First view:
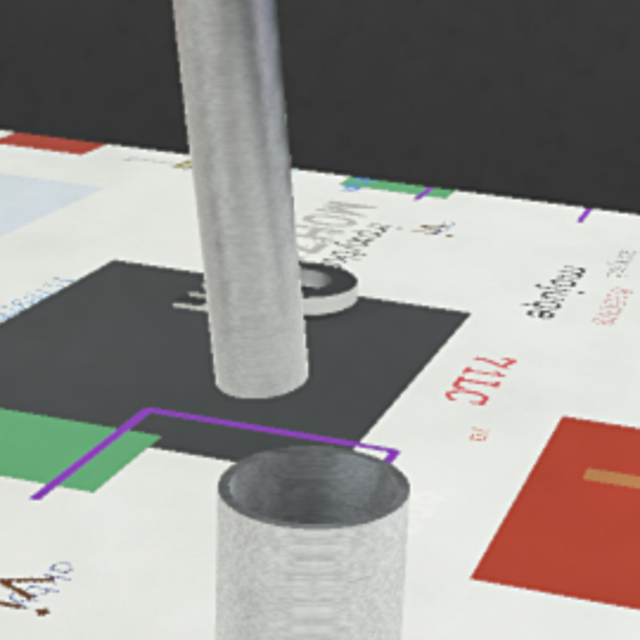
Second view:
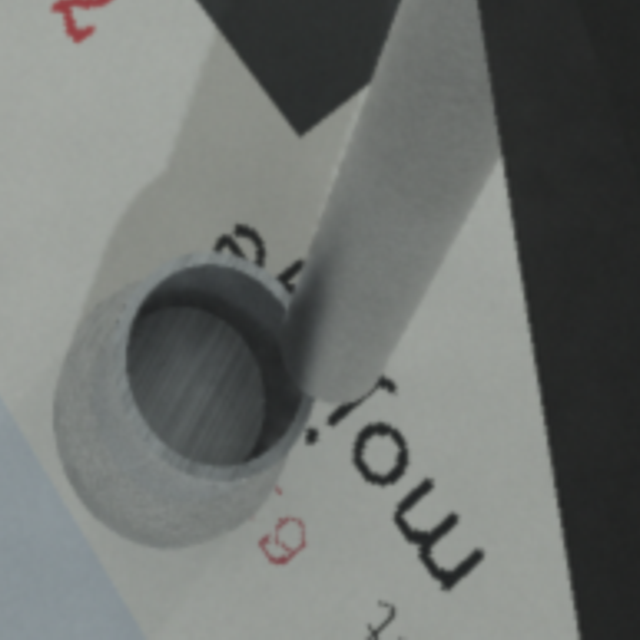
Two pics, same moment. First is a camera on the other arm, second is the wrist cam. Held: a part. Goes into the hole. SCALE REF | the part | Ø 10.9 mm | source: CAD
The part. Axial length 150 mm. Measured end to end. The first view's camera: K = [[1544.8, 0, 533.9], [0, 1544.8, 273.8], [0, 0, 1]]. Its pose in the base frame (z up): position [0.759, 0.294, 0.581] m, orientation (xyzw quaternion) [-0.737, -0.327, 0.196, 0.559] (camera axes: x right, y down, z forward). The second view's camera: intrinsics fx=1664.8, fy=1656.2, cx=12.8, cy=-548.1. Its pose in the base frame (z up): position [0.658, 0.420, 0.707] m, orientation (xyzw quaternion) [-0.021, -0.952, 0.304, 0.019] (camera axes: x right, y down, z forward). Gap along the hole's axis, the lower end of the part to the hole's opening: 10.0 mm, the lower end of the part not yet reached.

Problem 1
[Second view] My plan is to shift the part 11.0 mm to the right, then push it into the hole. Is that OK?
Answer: No. That move goes the wrong way. Tilt the part's rear end 8.5 degrees toward the bottom of the picture, pivoting on its tip. Shift the part 11.0 mm to the left. Then slide it straight in.

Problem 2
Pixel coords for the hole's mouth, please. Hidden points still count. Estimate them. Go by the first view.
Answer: (314, 485)

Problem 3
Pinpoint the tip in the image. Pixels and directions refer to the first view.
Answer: (262, 376)

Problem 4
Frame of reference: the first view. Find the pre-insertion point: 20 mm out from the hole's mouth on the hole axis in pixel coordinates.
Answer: (320, 323)

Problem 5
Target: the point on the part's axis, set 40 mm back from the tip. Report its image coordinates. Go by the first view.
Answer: (229, 50)

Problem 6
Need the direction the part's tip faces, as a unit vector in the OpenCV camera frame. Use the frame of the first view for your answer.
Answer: [0.02, 0.91, 0.41]

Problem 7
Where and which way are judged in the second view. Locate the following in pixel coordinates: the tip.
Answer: (331, 346)

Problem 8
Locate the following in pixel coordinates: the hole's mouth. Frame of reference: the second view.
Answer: (215, 362)

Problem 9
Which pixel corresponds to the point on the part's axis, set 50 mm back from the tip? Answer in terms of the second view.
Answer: (414, 163)

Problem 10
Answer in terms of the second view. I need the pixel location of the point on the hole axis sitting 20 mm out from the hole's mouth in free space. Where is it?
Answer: (240, 335)

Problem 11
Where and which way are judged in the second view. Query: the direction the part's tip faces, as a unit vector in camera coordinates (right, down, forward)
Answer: [0.00, 0.69, 0.72]

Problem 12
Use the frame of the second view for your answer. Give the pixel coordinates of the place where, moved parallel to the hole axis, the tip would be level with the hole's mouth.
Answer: (315, 358)

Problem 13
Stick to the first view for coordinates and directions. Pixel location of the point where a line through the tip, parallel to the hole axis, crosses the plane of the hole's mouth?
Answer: (260, 453)
